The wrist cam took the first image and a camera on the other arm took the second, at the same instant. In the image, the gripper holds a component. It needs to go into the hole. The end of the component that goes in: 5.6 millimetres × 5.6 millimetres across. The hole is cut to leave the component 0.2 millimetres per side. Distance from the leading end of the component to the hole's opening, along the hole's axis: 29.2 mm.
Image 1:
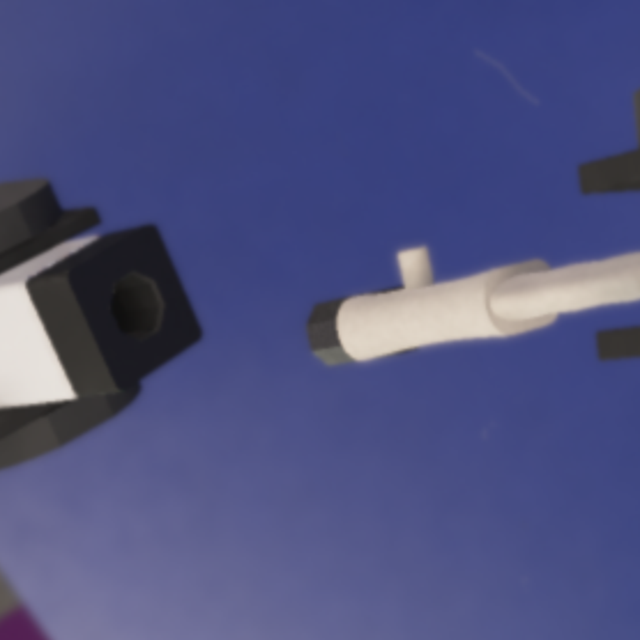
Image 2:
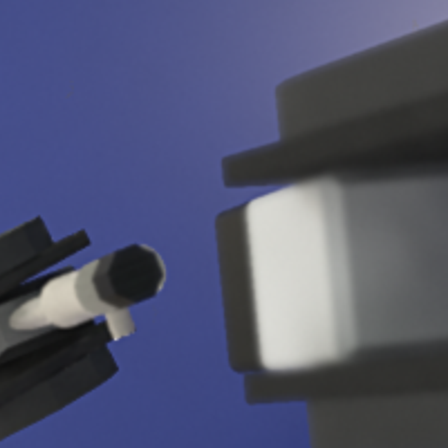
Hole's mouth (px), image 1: (137,306)
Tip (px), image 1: (328,333)
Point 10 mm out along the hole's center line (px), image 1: (204,294)
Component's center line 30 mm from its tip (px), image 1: (607,281)
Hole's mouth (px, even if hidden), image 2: (298,285)
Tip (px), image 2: (135,273)
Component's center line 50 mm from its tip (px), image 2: (30,315)
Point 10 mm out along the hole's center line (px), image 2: (257,294)
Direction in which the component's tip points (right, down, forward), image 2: [0.19, -0.01, -0.98]
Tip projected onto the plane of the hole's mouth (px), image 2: (232,244)
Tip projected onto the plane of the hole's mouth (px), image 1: (117,364)
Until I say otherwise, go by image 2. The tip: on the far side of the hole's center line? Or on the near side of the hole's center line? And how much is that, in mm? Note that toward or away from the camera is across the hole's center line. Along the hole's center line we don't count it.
Near side, 4.7 mm
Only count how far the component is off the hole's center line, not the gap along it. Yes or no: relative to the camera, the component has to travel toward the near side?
No
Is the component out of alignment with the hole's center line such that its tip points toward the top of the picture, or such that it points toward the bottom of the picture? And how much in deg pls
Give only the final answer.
Up, 1.4 deg
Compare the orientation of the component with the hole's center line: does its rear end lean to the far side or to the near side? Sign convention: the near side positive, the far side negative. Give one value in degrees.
-0.3
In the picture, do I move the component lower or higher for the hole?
Move it lower in the picture.
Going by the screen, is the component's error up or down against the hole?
The error is up on the screen.
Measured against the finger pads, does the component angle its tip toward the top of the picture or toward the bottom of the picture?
Up
